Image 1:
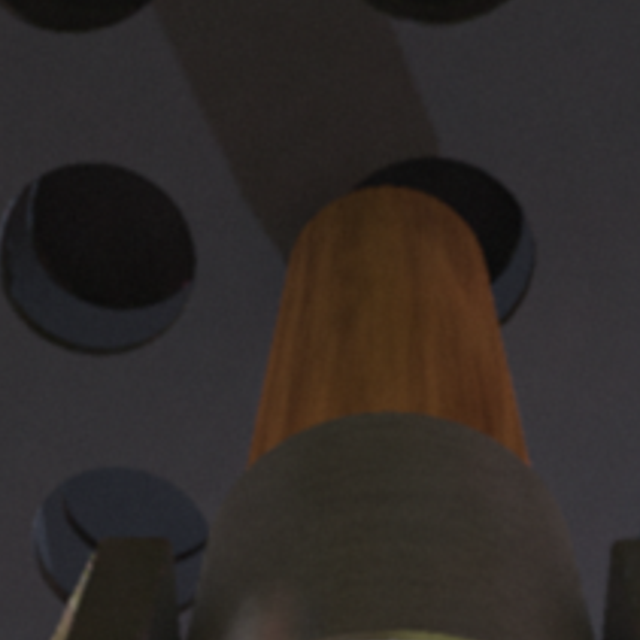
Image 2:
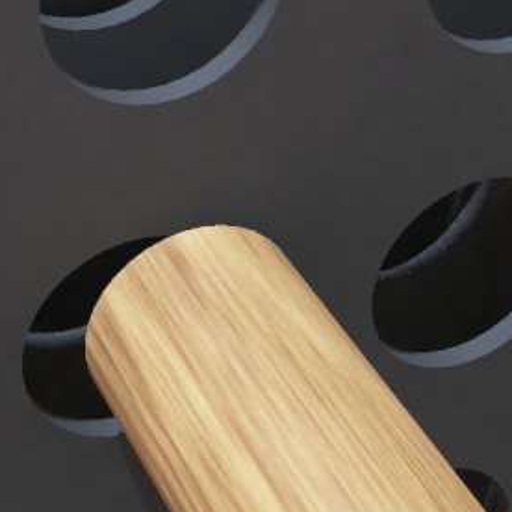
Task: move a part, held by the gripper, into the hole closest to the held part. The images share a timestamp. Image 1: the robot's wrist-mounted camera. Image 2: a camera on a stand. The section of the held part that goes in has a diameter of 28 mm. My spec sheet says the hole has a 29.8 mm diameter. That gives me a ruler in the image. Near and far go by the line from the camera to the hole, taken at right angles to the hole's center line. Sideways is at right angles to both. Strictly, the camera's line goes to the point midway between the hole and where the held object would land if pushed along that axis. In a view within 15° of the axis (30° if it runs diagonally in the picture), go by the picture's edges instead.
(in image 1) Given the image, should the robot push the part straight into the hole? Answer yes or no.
No. Move the part 0.63 cm to the right and 0.28 cm toward the viewer. Then slide it straight in.
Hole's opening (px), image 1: [430, 257]
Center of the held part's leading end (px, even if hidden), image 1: [386, 278]
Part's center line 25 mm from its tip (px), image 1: [387, 338]
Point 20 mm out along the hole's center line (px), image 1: [434, 305]
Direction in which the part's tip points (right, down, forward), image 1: [-0.01, -0.52, 0.85]
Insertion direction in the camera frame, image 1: [0.00, -0.54, 0.84]
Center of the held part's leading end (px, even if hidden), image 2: [185, 312]
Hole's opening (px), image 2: [135, 338]
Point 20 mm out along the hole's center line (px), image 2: [202, 438]
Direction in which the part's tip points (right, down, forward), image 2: [-0.36, -0.49, 0.80]
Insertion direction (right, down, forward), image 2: [-0.37, -0.47, 0.80]
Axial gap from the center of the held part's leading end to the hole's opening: 0.04 cm
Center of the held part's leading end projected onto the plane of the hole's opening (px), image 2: [183, 310]
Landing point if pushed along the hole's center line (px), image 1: [386, 277]
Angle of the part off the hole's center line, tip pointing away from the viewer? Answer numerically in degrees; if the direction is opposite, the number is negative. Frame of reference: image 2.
-1
